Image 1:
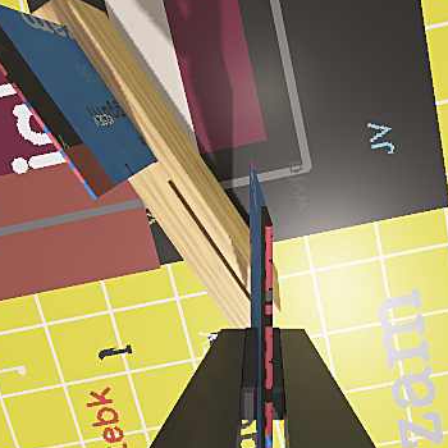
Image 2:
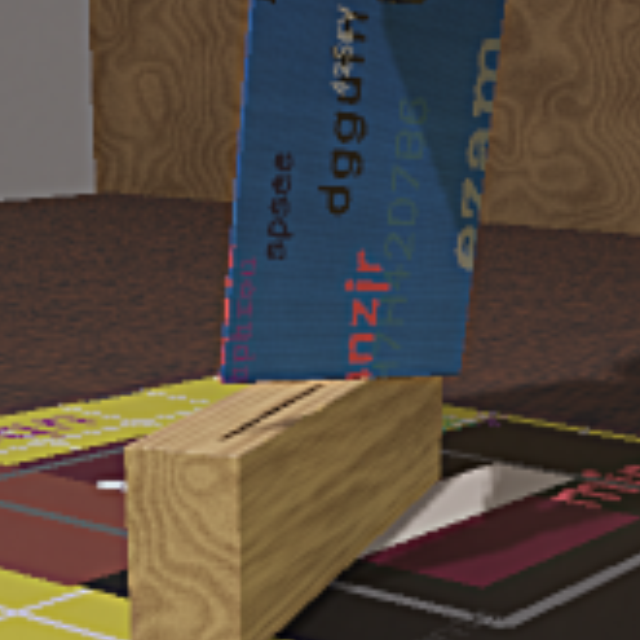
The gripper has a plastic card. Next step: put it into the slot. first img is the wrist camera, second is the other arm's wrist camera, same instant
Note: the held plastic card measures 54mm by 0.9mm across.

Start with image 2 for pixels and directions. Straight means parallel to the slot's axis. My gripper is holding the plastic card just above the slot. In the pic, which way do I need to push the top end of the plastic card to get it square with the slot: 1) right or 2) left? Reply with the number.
2
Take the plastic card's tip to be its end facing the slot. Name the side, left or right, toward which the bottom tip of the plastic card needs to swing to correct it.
right
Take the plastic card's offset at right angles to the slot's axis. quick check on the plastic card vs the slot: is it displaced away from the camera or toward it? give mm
toward the camera, 8.7 mm
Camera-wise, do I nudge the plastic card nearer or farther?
farther
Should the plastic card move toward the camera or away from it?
away
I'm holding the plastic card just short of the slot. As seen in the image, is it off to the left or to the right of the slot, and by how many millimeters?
To the right, 12.4 mm
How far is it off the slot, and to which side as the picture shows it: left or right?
12.4 mm to the right
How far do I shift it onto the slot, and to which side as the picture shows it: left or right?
12.4 mm to the left
